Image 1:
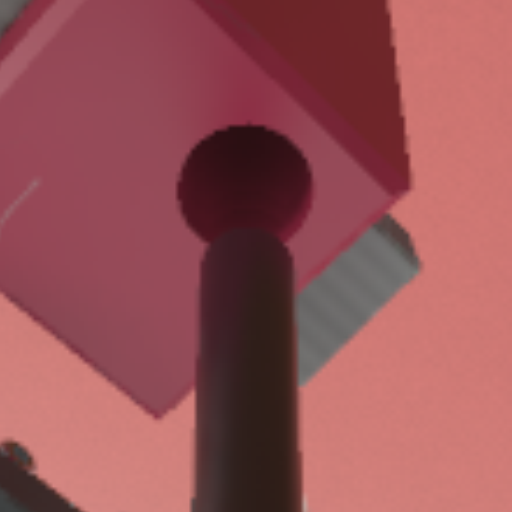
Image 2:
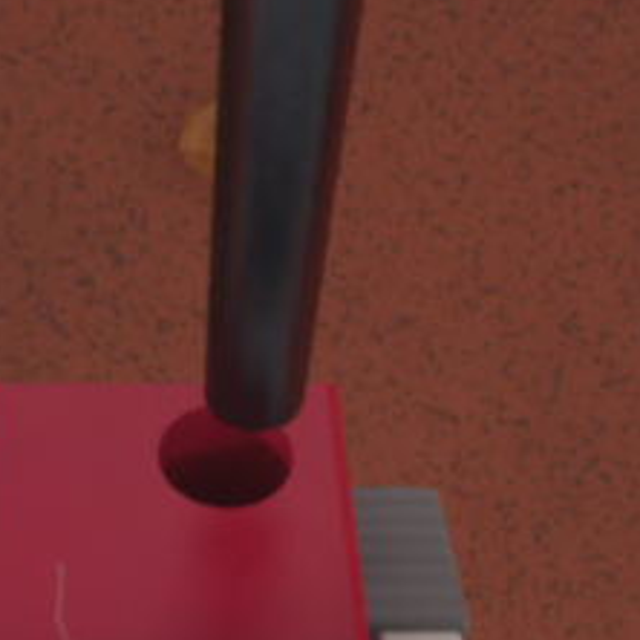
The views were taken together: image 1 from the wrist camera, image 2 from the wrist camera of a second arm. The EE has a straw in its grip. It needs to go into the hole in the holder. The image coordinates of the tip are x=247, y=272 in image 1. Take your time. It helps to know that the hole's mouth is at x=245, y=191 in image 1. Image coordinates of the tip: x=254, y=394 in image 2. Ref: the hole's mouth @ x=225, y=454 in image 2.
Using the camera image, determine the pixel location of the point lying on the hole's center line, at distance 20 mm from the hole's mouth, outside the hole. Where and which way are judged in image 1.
x=245, y=314

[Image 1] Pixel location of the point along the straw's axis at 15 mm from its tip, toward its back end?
x=247, y=370

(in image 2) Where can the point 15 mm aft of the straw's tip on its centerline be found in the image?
x=268, y=240

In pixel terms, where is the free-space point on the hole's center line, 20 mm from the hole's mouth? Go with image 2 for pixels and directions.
x=238, y=273

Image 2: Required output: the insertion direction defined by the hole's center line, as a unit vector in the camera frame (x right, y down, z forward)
[0.00, 0.59, 0.81]

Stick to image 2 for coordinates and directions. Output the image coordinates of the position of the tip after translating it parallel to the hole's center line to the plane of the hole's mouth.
x=246, y=468

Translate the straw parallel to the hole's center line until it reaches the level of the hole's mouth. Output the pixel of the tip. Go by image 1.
x=246, y=217

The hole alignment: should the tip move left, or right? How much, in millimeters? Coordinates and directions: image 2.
1.9 mm left

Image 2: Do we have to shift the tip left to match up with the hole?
yes

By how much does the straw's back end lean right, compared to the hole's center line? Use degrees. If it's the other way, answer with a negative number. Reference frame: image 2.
0

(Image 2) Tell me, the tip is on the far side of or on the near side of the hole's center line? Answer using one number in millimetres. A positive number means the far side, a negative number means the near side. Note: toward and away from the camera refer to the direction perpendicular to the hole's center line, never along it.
-1.4

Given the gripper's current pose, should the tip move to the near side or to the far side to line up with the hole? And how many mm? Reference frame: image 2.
1.4 mm to the far side
